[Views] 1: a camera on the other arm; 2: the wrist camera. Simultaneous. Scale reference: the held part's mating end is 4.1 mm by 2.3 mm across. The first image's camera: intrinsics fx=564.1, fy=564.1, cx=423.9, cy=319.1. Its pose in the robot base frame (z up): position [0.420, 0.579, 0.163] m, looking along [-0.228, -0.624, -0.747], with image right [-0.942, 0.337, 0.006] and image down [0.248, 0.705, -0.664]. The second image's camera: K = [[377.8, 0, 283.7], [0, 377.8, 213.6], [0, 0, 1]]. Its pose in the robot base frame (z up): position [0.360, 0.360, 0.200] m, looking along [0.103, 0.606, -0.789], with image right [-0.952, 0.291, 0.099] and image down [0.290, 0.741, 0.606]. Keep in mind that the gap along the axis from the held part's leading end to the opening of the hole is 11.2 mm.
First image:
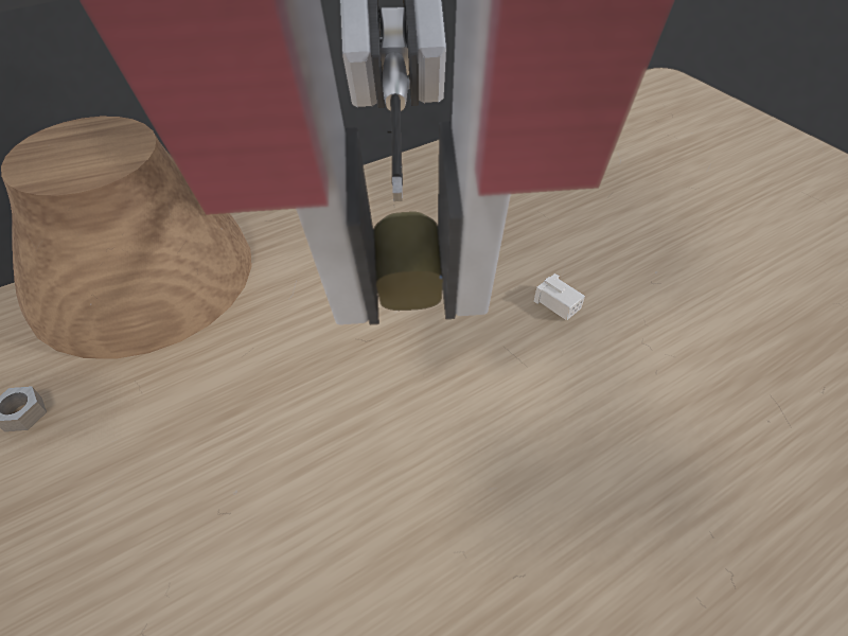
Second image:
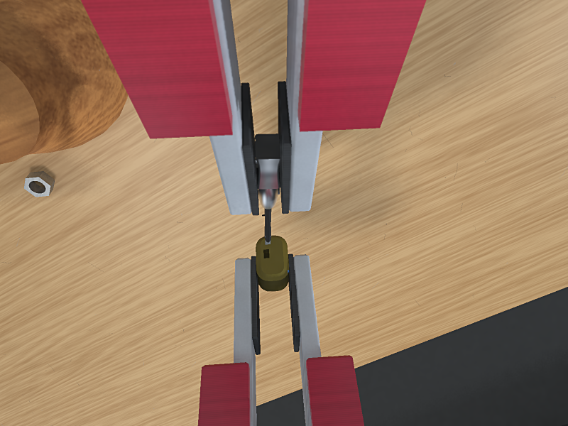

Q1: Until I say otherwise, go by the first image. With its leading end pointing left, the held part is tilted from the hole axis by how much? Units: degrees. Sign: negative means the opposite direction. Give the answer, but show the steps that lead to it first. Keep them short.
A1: Leading end at (397, 197)
50 mm back along its center line: (394, 47)
If it were straight, that would be at (387, 44)
The difference has a component of 6.8 px right
At about 3.53 px/mm, that's 6.8 / 3.53 = 1.9 mm
Its back end leans asin(1.9 / 50) = 2° that way, so its leading end points left
Answer: +2
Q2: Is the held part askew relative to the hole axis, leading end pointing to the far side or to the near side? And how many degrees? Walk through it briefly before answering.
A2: Leading end at (397, 197)
50 mm back along its center line: (394, 47)
If it were straight, that would be at (387, 44)
The difference has a component of 2.9 px to the far side
At about 2.83 px/mm, that's 2.9 / 2.83 = 1.0 mm
Its back end leans asin(1.0 / 50) = 1° that way, so its leading end points to the near side
Answer: 1 degree to the near side
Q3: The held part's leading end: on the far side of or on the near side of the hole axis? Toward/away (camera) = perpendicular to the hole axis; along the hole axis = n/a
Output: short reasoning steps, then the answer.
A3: The first image: leading end at (397, 197), hole at (395, 234)
The second image: leading end at (267, 240), hole at (266, 253)
Let g be the gap along the axis, d the offset away from the first image's camera, and s the offset to the right in the first image
s ≈ 1.1 mm
In the first image it looks 9.3 mm out along the axis: 0.88 g - 0.48 d = 9.3
In the second image it looks 5.7 mm out along the axis: 0.42 g + 0.9 d - 0.02 s = 5.7
Solving: g = 11.2 mm, d = 1.1 mm
Answer: Far side
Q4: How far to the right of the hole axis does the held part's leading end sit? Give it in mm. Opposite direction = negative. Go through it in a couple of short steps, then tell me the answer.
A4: Leading end at (397, 197), hole at (395, 234)
Gap along the axis ≈ 11.2 mm
Pushed straight in, it lands at (400, 236)
Its miss has a component of 4.3 px right
Scale that way ≈ 4.09 px/mm
Offset = 4.3 / 4.09 = 1.1 mm
Answer: +1.1
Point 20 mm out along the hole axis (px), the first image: (391, 165)
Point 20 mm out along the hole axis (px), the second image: (264, 233)
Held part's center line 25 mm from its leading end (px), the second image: (267, 208)
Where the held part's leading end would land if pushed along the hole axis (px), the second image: (268, 251)
